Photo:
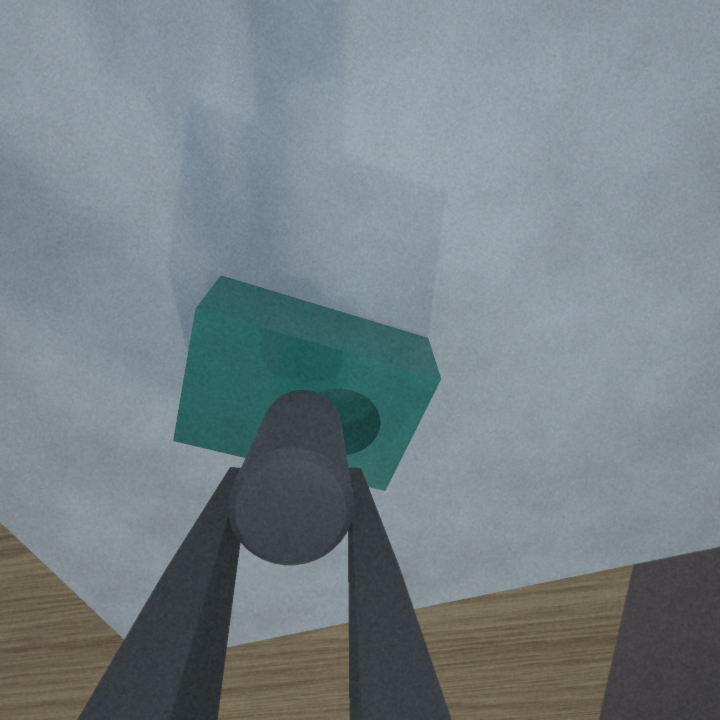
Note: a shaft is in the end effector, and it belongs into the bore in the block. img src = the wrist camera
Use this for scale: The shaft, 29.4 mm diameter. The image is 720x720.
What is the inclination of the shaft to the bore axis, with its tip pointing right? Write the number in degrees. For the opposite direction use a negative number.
-2
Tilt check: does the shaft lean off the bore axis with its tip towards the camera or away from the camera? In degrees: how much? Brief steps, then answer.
Tip at [302, 426]
50 mm back along its center line: [295, 479]
If it were straight, that would be at [285, 536]
The difference has a component of 47.1 px towards the camera
At about 2.53 px/mm, that's 47.1 / 2.53 = 18.6 mm
Its rear end leans asin(18.6 / 50) = 22° that way, so its tip points away from the camera
So: 22° away
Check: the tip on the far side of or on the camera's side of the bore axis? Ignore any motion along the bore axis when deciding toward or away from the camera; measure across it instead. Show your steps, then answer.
Tip at [302, 426], bore at [338, 423]
Gap along the axis ≈ 9.9 mm
Pushed straight in, it lands at [305, 411]
Its miss has a component of 9.6 px towards the camera
Scale that way ≈ 2.0 px/mm
Offset = 9.6 / 2.0 = 4.8 mm
So: camera's side
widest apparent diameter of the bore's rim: 84 px
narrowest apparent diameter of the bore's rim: 67 px
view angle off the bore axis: 38°
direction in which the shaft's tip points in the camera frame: [-0.09, -0.14, 0.99]
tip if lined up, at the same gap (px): [337, 439]
